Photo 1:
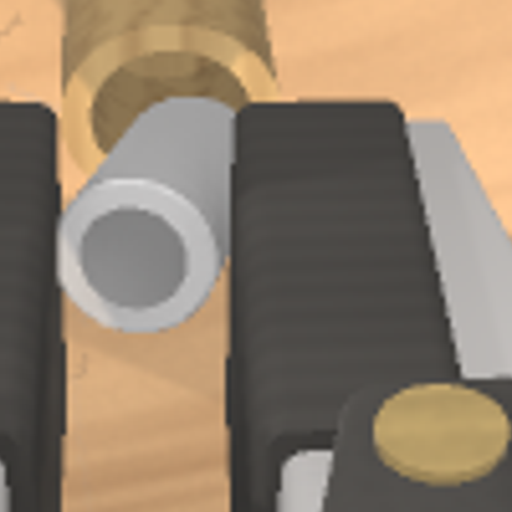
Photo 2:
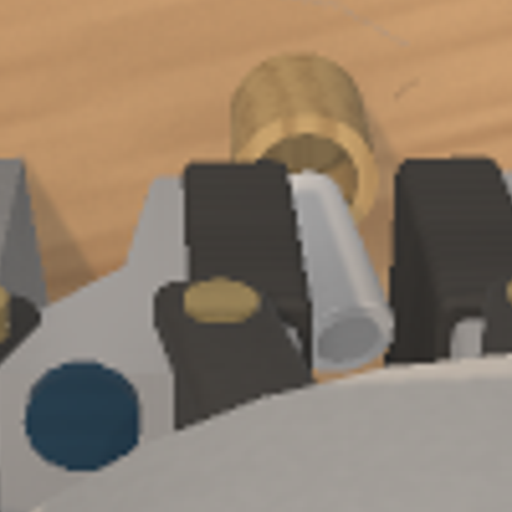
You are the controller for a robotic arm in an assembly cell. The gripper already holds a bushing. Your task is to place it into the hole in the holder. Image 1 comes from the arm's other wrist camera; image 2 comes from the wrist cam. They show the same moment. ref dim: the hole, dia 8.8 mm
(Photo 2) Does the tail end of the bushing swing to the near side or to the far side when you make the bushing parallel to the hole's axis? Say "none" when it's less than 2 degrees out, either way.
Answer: Near side
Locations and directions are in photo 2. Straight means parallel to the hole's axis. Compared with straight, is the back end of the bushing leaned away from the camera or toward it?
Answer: Away from the camera
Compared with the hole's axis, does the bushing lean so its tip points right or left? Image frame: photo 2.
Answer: Left
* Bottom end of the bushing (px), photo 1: [192, 164]
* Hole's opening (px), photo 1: [170, 118]
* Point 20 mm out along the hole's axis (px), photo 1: [187, 354]
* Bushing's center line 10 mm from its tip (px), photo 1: [153, 225]
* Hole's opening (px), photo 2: [305, 182]
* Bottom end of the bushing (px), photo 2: [296, 208]
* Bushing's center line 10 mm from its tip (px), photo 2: [331, 296]
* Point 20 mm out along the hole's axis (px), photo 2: [319, 301]
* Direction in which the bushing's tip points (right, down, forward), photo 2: [-0.23, -0.54, 0.81]
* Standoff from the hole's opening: 5 mm
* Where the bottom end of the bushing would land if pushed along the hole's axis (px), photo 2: [293, 183]
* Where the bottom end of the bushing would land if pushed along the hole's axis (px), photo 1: [188, 117]
